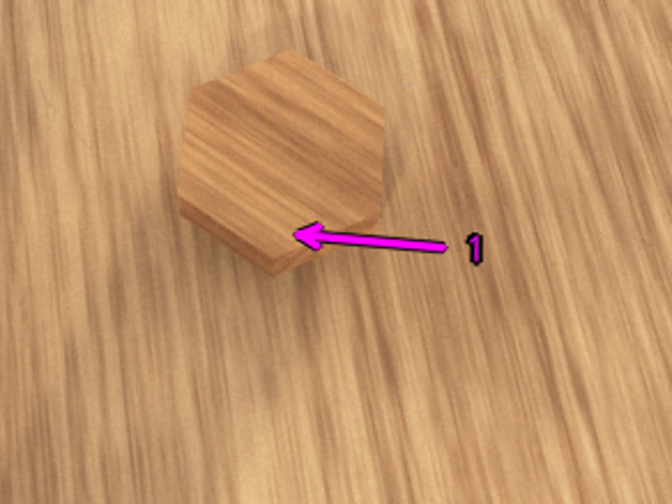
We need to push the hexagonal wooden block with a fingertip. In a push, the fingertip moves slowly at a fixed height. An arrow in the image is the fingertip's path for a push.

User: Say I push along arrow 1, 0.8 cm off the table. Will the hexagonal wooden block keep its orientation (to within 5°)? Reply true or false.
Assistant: false
